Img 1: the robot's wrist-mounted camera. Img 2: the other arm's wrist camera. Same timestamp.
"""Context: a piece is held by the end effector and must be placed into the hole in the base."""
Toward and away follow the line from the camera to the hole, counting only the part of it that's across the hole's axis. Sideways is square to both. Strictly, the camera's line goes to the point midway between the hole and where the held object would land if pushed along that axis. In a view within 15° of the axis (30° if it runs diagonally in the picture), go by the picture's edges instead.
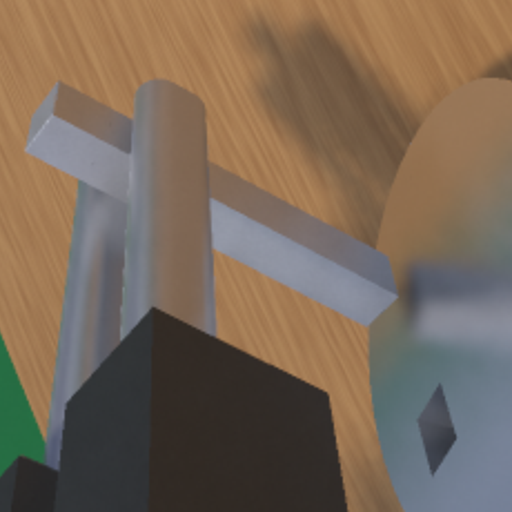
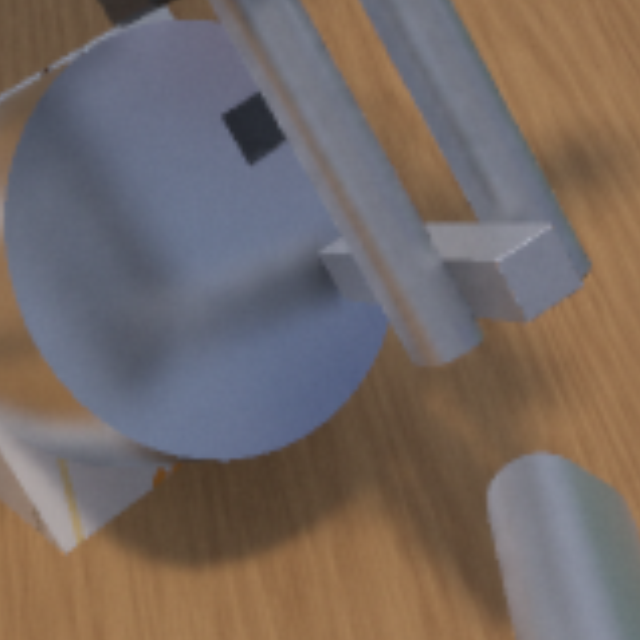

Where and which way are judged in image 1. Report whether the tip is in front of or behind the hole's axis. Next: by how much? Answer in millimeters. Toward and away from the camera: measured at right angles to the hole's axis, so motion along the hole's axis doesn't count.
behind, 19.8 mm
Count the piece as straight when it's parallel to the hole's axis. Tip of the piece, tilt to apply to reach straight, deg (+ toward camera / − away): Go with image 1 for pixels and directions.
11°
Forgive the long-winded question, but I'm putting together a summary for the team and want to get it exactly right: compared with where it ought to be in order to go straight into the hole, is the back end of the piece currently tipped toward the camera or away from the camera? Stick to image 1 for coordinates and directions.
Toward
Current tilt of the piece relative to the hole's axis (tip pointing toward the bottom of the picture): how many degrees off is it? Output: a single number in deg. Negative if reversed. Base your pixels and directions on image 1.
+11
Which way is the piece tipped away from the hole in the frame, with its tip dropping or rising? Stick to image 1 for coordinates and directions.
dropping
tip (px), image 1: [378, 291]
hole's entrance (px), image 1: [436, 428]
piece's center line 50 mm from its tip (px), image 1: [157, 175]
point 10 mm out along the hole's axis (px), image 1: [379, 416]
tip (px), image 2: [353, 261]
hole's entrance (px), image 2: [256, 127]
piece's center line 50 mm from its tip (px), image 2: [468, 269]
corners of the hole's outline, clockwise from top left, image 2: [220, 115], [262, 89], [290, 139], [249, 166]
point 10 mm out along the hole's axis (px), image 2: [286, 115]
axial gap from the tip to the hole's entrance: 3.2 mm
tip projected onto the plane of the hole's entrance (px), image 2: [343, 264]
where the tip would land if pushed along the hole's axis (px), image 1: [394, 295]
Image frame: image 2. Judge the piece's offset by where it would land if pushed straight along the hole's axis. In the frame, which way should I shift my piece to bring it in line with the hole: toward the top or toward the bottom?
top
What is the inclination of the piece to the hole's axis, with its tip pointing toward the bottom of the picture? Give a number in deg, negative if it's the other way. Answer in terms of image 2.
-5
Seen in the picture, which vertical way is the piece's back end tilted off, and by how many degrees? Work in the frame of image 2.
Down, 5°
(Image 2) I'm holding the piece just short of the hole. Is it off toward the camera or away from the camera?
It's off away from the camera.
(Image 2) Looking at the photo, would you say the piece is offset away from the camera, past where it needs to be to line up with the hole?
Yes
